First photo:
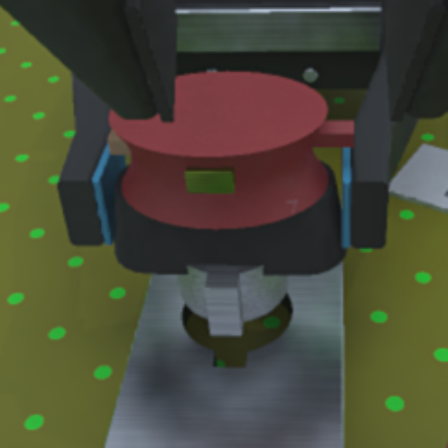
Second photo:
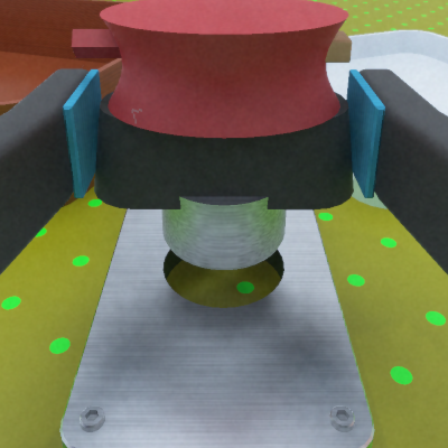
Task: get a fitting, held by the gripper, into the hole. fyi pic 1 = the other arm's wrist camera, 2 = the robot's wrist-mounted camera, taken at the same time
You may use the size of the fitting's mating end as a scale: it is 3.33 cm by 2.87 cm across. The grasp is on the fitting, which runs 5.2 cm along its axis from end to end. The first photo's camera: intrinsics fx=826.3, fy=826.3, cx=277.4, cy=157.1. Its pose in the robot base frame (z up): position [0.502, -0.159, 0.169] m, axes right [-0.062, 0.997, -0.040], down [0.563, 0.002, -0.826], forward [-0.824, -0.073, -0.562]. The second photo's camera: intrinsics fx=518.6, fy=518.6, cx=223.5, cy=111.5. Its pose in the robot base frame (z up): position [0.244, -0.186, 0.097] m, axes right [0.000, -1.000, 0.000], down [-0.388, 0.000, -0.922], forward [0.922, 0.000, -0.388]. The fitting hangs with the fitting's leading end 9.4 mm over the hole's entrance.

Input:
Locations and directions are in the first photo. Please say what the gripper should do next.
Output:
It's lined up and straight, so push it straight in.
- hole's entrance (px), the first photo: [237, 311]
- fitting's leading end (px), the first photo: [234, 284]
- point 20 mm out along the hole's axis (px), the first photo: [231, 253]
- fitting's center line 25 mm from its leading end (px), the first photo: [227, 207]
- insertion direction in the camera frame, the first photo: [0.04, 0.83, 0.56]
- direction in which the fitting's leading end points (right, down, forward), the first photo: [0.04, 0.83, 0.56]
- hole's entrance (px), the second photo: [223, 263]
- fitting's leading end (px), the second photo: [223, 231]
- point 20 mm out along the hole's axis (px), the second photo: [223, 192]
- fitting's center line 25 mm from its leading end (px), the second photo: [224, 136]
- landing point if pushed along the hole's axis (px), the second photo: [223, 263]
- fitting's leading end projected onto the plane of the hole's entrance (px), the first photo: [237, 310]
